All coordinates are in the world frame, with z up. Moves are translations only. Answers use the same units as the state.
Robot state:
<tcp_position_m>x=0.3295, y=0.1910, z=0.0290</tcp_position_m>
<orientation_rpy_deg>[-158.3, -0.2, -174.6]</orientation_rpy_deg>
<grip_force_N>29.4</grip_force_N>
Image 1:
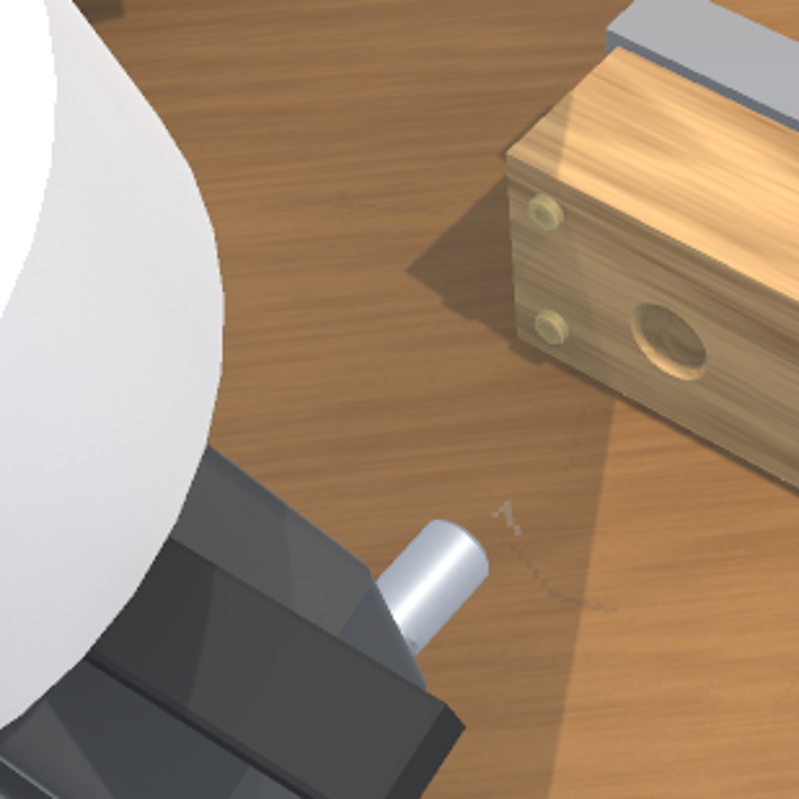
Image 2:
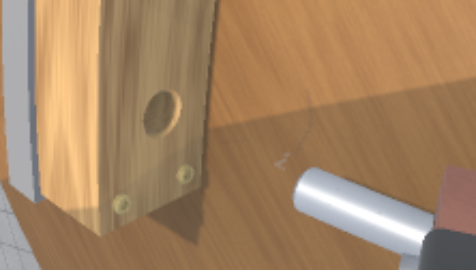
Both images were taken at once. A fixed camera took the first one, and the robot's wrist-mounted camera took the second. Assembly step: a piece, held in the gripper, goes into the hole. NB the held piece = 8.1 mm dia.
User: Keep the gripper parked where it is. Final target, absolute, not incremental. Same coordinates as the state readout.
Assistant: x=0.3295, y=0.1910, z=0.0290
